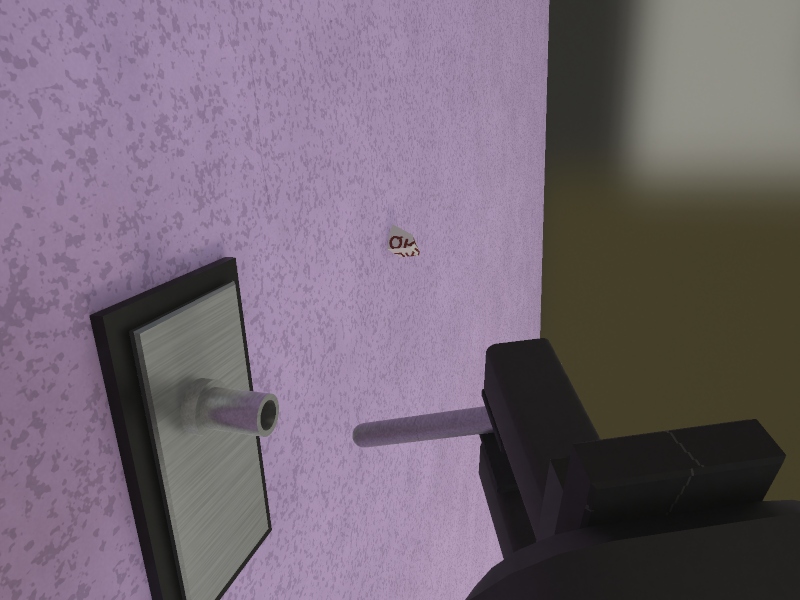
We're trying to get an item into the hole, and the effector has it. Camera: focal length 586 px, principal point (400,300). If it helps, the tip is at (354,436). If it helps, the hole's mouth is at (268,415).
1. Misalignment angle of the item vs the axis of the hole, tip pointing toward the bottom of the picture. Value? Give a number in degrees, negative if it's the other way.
+12
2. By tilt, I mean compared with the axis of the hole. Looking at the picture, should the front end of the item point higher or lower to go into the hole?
higher
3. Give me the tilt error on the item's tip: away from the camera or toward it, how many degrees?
Away from the camera, 13°
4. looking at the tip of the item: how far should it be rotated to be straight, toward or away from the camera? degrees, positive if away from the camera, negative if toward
-13°
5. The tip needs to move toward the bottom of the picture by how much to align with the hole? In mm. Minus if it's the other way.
-2.5
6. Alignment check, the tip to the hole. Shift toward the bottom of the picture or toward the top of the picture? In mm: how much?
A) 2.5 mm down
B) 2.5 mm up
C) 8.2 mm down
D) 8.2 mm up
B
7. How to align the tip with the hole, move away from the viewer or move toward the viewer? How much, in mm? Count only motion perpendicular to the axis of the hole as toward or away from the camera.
toward, 3.1 mm
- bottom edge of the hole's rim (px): (265,430)
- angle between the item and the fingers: 70°
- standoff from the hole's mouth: 23.4 mm
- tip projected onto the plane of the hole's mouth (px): (272,425)
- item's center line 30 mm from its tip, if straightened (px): (471,452)
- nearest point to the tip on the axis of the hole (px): (351,425)
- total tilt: 18°
